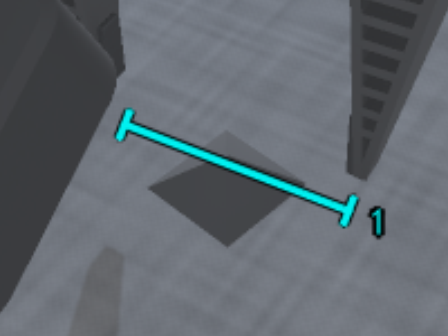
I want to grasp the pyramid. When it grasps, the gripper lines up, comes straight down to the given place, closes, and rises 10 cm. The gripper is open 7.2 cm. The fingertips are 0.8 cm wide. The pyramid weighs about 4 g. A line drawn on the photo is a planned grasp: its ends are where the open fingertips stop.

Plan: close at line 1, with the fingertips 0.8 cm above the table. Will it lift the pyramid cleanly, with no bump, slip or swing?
No.
